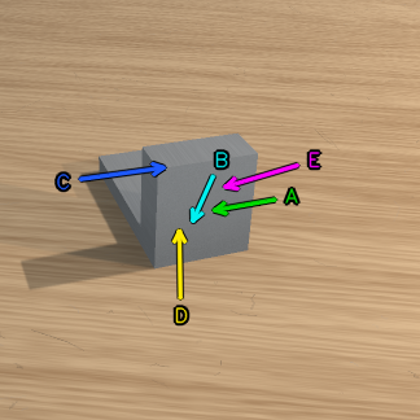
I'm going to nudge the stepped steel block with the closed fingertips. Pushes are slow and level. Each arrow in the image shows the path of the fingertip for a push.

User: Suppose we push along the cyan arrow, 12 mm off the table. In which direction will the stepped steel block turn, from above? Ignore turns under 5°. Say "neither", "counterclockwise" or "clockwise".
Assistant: clockwise
